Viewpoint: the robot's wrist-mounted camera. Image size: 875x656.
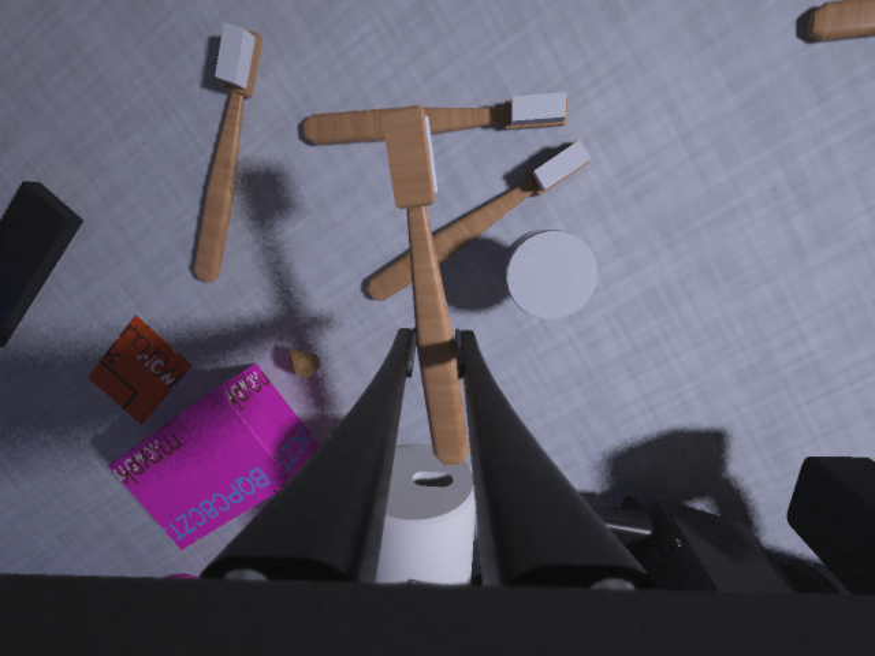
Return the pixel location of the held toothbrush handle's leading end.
(452, 461)
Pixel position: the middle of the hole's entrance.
(432, 479)
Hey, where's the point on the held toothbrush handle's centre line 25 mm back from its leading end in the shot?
(443, 399)
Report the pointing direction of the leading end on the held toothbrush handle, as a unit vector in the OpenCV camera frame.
[0.13, 0.93, 0.33]
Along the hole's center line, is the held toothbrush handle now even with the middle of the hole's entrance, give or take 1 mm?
no
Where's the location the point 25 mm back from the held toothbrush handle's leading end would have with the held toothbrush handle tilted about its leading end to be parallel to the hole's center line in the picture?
(455, 398)
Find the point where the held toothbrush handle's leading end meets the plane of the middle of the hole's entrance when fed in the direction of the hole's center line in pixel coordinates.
(451, 480)
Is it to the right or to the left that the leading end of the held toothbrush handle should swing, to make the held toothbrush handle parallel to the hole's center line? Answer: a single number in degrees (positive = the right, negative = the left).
-9
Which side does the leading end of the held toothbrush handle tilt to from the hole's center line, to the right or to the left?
right
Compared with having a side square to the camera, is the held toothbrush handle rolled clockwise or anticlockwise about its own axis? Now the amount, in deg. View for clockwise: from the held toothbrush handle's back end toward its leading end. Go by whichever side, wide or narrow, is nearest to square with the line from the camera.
15° clockwise
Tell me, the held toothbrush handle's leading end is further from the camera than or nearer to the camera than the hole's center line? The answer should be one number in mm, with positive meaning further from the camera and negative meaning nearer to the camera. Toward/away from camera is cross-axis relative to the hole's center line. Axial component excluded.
-0.3
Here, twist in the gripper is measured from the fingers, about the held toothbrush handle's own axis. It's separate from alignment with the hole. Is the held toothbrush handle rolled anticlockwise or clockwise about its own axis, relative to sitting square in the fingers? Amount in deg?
12° clockwise
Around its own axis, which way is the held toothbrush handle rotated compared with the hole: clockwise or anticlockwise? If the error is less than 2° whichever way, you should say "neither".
clockwise
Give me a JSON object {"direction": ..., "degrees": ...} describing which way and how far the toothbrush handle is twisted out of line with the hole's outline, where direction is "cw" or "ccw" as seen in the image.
{"direction": "cw", "degrees": 9}
